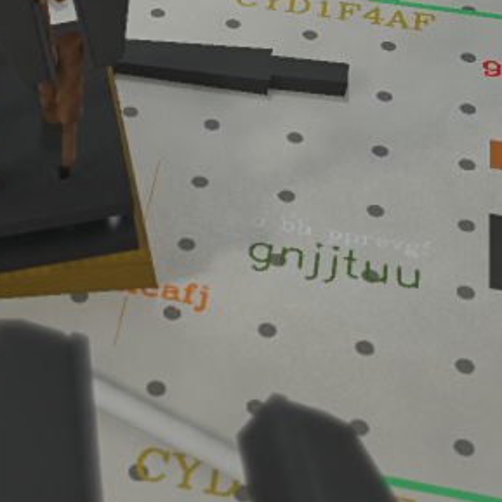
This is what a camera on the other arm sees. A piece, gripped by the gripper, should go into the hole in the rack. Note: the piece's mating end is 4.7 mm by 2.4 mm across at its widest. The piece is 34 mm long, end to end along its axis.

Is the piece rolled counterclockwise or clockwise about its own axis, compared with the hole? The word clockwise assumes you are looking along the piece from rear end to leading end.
clockwise

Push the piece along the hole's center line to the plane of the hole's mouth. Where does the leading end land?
x=71, y=170

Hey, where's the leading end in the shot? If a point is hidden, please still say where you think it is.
x=69, y=160

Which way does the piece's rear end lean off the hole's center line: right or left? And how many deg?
8 degrees right

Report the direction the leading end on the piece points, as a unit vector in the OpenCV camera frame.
[0.02, 0.66, 0.75]

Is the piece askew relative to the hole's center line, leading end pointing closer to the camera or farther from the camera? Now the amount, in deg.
5 degrees closer

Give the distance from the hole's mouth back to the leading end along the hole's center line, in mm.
4

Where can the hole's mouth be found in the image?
x=64, y=172

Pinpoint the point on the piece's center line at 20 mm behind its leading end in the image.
x=69, y=92

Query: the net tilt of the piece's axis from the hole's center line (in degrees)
10
